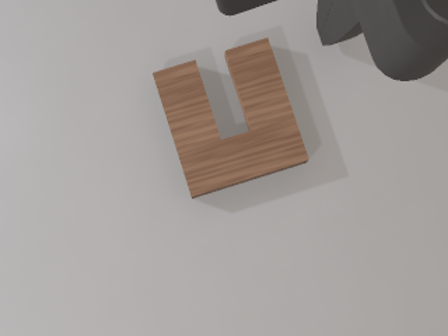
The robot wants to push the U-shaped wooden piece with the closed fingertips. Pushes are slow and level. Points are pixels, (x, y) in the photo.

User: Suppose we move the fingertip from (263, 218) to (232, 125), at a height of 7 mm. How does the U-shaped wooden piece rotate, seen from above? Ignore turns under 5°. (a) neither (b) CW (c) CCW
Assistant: a
